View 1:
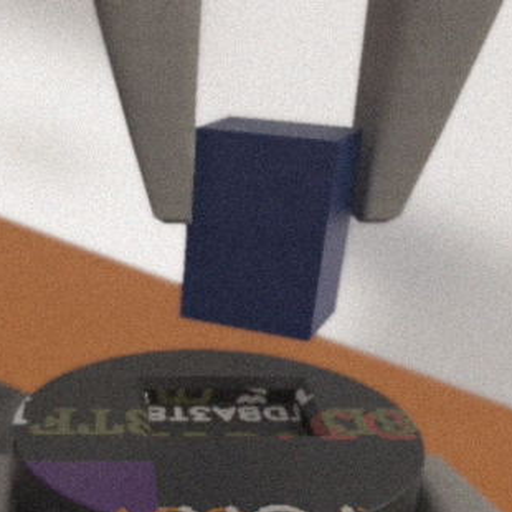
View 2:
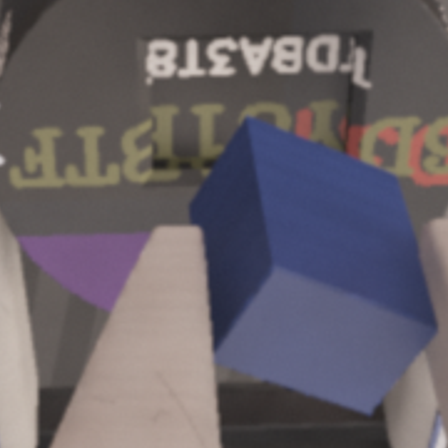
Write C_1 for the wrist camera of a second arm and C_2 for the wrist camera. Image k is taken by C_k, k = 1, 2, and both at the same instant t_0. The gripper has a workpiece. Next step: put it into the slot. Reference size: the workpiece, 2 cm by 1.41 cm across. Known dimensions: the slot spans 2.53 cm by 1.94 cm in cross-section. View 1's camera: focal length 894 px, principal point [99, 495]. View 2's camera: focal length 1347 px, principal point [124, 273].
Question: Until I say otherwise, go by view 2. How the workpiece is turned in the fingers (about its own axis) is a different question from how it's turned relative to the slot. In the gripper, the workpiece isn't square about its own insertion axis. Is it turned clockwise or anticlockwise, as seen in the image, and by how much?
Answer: clockwise, 27.4°

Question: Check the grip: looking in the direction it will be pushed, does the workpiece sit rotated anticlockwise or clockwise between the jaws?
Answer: It sits rotated clockwise between the jaws.

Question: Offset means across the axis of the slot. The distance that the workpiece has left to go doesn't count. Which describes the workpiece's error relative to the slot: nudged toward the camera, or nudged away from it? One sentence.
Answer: It's nudged away from the camera.

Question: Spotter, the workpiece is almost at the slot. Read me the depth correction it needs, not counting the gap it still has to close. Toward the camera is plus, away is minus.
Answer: +1 mm

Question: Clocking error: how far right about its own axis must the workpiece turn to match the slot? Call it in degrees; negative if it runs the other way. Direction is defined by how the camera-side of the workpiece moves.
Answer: -27.4
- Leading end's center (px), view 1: [258, 316]
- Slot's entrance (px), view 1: [227, 404]
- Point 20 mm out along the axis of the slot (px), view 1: [237, 282]
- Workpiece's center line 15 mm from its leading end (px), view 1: [269, 215]
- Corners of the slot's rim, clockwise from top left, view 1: [146, 380], [295, 380], [319, 431], [152, 431]
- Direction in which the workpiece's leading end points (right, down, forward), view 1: [-0.02, 0.86, 0.51]
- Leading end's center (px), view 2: [291, 188]
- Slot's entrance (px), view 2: [252, 112]
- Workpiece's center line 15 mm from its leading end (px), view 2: [308, 271]
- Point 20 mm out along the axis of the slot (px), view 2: [266, 210]
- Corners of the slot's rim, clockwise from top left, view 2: [150, 48], [359, 41], [347, 171], [152, 177]
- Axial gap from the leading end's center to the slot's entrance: 15 mm
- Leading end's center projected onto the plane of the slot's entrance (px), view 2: [278, 116]
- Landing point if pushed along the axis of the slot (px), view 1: [249, 406]
